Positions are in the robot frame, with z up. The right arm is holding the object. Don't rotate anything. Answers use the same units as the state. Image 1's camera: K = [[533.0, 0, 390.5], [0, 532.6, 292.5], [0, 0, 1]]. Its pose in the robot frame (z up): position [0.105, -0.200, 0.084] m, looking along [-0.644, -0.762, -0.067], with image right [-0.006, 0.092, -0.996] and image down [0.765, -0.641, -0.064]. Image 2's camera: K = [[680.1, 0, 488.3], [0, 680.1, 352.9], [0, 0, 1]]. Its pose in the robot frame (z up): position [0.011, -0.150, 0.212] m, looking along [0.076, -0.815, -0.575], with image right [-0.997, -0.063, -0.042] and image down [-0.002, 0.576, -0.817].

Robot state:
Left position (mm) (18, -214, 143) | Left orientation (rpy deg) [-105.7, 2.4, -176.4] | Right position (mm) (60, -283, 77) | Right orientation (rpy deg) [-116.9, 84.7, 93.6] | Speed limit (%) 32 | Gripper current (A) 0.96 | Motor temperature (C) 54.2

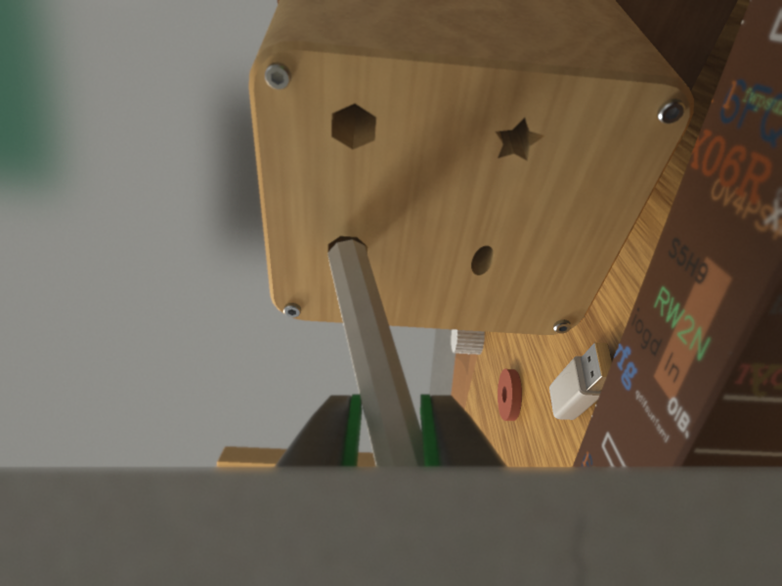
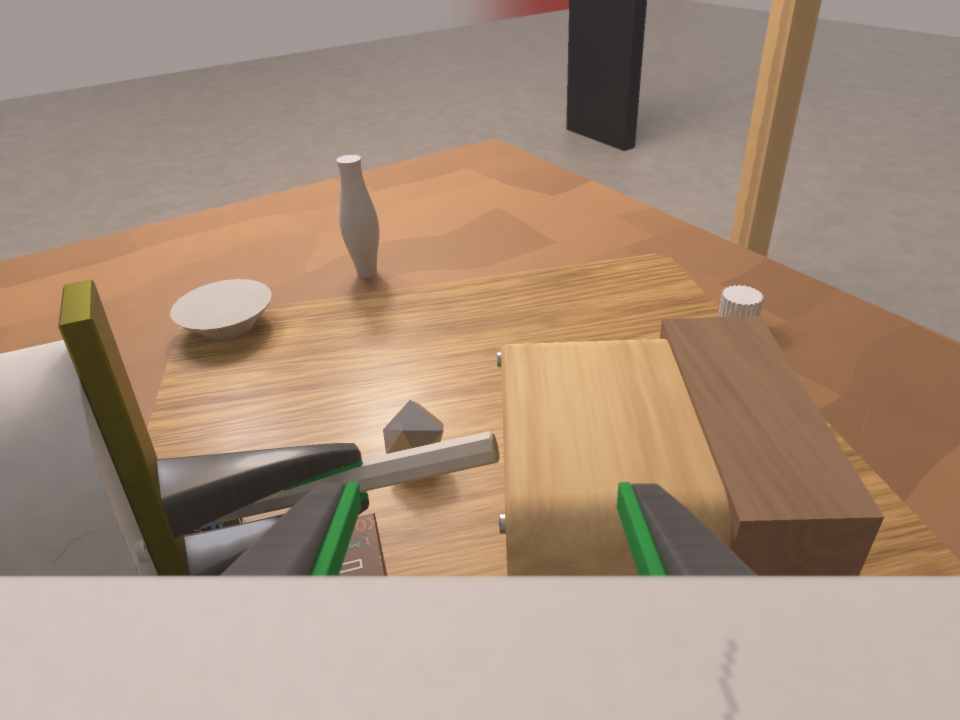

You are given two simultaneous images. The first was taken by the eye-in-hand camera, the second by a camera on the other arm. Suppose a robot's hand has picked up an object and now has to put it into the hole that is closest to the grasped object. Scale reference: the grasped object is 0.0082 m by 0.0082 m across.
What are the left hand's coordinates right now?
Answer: (18, -214, 143)
